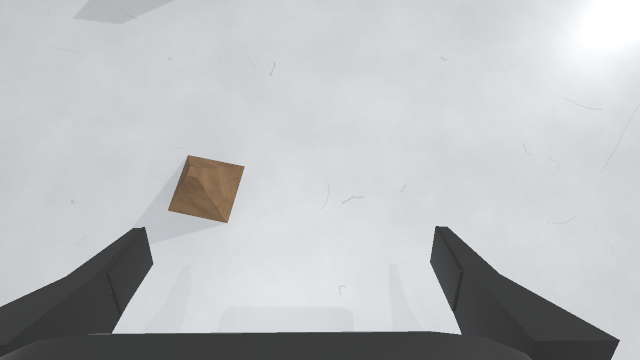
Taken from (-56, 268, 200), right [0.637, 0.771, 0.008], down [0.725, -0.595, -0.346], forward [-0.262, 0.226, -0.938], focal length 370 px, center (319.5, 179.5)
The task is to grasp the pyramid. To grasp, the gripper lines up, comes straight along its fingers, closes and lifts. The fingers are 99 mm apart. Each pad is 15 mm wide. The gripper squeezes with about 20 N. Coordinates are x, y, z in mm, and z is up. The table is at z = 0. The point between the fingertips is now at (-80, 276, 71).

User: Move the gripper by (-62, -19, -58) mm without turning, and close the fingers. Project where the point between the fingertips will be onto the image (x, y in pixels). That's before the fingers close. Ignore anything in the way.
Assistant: (198, 198)

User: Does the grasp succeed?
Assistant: No.
